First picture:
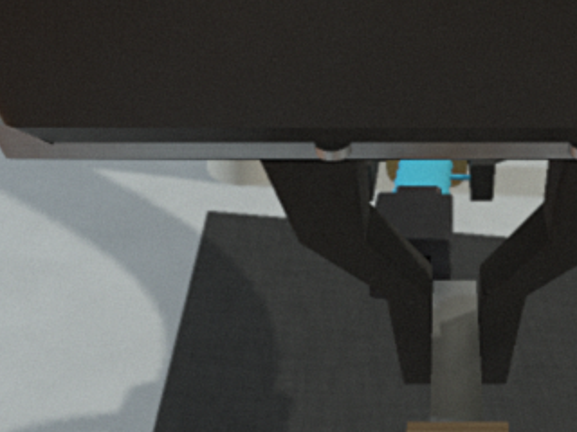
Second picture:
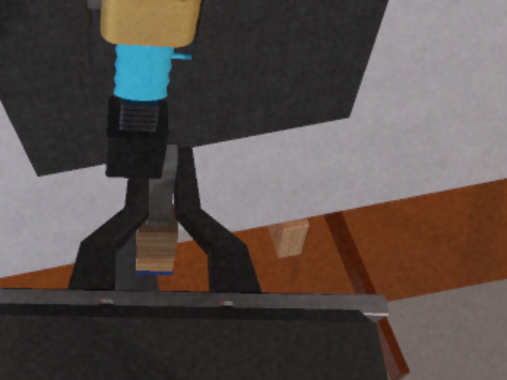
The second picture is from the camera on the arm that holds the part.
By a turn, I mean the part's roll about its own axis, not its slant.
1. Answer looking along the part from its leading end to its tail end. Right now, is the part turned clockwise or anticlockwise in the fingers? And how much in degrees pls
0.0 deg
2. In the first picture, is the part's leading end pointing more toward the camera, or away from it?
toward
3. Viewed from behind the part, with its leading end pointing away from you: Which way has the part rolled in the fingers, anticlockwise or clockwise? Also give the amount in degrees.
0.0 deg
